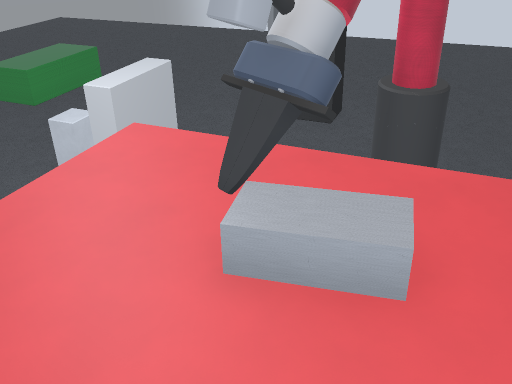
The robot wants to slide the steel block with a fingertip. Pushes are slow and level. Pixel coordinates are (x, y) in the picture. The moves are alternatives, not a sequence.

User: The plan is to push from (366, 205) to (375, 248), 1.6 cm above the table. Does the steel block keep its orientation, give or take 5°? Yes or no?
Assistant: No

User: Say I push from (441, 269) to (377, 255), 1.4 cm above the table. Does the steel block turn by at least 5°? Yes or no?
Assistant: No

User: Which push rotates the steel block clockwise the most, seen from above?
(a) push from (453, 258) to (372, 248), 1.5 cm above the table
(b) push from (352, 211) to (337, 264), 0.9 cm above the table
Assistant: (b)

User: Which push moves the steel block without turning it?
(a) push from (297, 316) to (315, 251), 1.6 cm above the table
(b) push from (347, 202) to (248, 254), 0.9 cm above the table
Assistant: (a)
